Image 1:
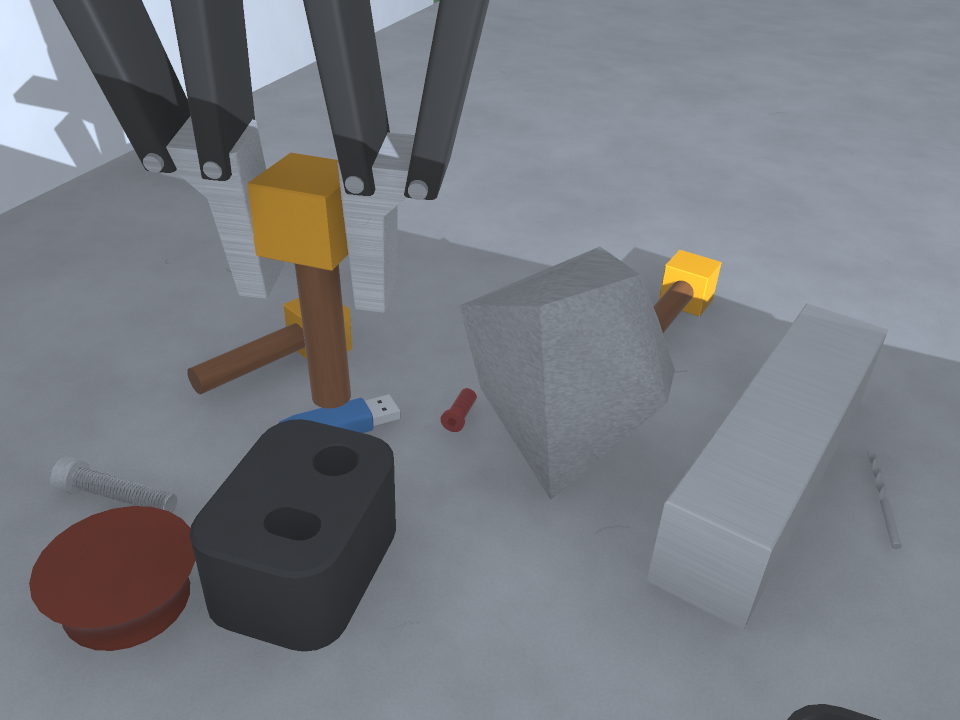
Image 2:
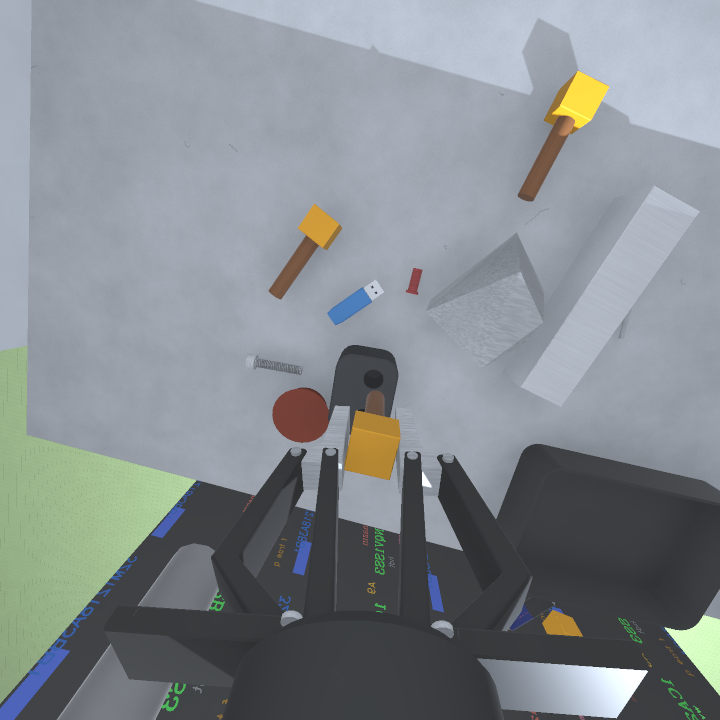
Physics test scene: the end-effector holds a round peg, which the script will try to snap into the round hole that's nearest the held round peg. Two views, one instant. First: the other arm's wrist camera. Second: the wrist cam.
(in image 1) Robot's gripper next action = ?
Shift the round peg 4 mm to the far side. Then push it straight in.
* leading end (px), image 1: (331,396)
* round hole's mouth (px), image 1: (335,459)
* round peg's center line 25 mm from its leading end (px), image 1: (323,327)
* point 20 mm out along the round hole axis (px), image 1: (331,412)
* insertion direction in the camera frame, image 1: [-0.04, 0.81, 0.59]
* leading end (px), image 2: (375,398)
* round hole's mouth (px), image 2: (373,379)
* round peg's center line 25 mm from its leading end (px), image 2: (374,413)
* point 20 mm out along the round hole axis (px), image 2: (373,388)
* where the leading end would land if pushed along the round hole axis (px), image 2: (375,384)
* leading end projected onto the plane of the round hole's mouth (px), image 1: (337,468)

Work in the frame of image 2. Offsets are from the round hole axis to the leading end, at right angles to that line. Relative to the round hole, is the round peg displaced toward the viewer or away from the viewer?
Away from the viewer
